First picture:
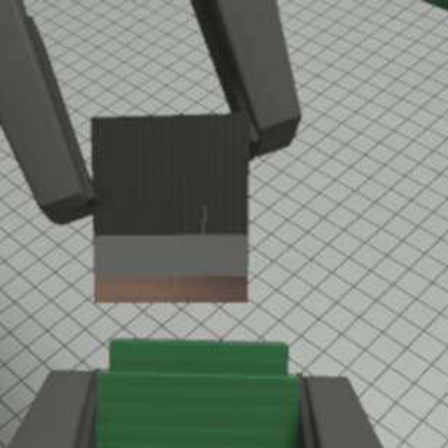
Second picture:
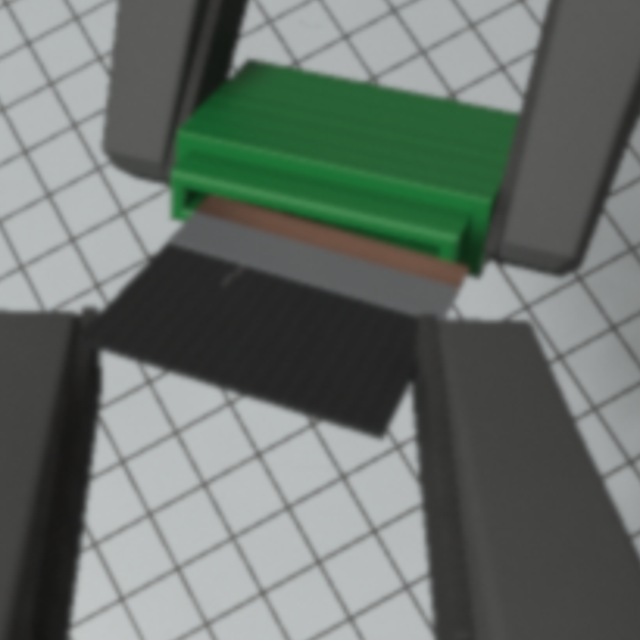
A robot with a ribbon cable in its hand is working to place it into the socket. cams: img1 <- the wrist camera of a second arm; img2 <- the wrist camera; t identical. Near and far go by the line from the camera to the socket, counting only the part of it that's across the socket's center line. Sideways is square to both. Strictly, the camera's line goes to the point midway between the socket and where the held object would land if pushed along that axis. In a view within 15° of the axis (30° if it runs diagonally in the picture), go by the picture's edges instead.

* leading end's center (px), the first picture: (170, 303)
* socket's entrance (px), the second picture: (307, 229)
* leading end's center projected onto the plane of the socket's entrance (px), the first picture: (170, 340)
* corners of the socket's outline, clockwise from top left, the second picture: (184, 189), (439, 249), (436, 271), (183, 211)
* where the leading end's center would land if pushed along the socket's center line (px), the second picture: (356, 206)
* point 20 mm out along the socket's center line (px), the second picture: (224, 344)
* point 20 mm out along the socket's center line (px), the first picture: (201, 210)

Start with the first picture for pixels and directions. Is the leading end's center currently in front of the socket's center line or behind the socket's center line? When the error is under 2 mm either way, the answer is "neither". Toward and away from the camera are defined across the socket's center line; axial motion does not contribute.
in front

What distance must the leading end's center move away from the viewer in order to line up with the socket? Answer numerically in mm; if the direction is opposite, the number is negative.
3.4

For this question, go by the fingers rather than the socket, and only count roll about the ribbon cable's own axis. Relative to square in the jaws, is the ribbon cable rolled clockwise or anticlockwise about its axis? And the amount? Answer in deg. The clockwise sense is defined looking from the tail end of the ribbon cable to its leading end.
clockwise, 8°
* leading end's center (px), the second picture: (336, 235)
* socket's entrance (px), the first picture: (198, 340)

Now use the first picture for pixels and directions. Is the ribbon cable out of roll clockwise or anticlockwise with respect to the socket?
clockwise

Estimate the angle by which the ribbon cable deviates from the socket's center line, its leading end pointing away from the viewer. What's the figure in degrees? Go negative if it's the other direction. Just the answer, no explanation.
5

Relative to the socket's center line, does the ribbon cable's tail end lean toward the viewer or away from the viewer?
toward
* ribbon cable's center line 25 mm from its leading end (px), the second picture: (236, 372)

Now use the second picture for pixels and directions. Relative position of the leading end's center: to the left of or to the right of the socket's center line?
right
